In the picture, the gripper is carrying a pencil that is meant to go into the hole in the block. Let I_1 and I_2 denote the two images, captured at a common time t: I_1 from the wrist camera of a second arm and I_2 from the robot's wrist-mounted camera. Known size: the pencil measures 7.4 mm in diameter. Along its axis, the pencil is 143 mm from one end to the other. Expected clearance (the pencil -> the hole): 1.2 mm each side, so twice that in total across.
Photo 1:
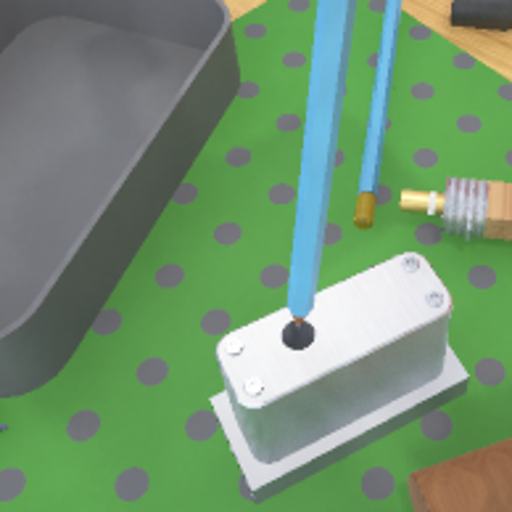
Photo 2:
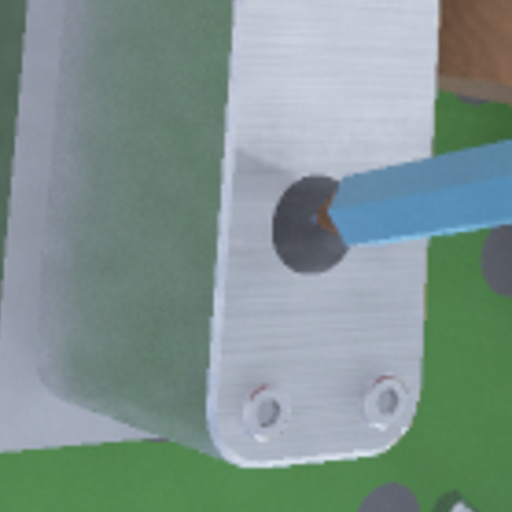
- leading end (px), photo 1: [298, 326]
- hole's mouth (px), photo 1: [298, 334]
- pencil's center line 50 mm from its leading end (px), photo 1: [313, 202]
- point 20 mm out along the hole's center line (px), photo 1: [292, 297]
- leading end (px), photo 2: [315, 219]
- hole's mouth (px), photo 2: [314, 224]
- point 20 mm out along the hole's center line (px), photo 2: [427, 243]
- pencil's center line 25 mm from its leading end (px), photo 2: [454, 193]
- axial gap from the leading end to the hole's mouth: 2.1 mm
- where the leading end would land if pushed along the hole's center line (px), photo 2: [304, 217]
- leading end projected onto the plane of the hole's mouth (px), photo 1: [298, 330]
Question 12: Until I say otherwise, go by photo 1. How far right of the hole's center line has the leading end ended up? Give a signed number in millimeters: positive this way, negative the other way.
0.3
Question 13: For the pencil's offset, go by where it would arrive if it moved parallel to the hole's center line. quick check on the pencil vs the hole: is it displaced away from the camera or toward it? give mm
away from the camera, 1.4 mm
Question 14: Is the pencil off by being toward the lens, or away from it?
Away from the lens, 1.4 mm.
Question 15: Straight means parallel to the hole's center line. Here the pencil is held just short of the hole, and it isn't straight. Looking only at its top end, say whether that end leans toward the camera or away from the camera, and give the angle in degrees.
Away from the camera, 5°
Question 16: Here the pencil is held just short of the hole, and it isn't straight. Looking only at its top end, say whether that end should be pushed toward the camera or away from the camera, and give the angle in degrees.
Toward the camera, 5°
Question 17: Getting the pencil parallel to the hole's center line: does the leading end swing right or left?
right
